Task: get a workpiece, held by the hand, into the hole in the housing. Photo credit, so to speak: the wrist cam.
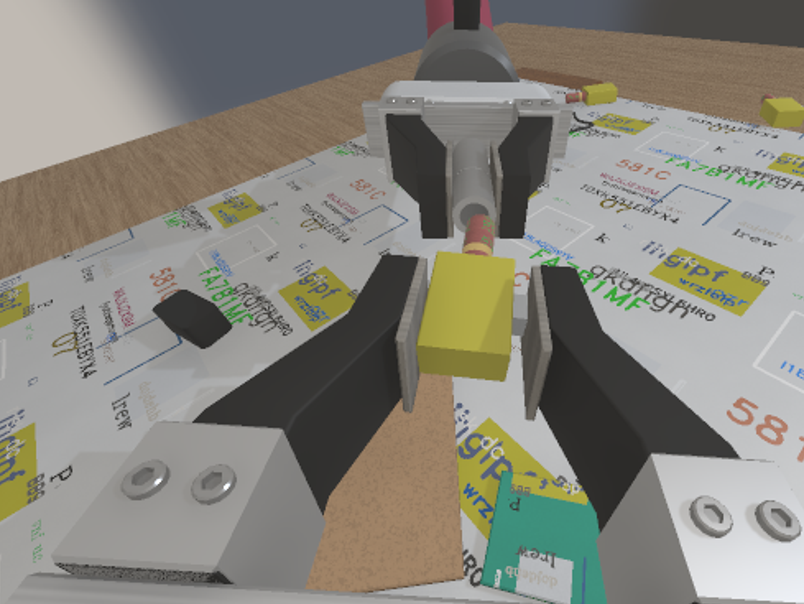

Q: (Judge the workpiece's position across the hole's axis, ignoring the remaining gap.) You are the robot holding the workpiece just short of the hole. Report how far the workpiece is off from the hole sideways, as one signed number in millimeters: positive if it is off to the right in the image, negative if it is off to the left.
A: +1.8 mm

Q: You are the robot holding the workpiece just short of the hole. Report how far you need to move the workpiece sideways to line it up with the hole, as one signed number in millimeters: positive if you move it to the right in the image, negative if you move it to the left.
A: -1.8 mm

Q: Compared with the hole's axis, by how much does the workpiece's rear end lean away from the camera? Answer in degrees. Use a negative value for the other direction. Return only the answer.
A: 8.3

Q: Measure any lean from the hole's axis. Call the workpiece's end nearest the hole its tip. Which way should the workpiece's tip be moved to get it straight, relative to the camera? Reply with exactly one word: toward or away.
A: away

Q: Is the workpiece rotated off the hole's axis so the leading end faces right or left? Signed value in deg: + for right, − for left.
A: 8.2

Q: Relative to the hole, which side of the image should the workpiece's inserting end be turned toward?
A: Left

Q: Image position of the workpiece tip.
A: x=481, y=225

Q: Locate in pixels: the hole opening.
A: x=474, y=216

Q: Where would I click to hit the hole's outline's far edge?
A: x=475, y=229

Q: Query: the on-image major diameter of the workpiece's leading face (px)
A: 28 px

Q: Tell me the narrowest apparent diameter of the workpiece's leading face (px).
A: 21 px

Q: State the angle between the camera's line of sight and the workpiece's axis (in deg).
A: 40.4°

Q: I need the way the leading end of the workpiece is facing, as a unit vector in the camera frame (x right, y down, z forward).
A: [0.09, -0.79, 0.61]

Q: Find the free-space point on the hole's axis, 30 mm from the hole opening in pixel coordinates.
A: x=478, y=276

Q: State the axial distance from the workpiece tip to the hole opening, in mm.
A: 5.5 mm

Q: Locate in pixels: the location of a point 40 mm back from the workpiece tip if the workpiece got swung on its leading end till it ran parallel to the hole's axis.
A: x=489, y=318

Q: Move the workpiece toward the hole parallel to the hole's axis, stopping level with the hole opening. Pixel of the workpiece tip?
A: x=480, y=216
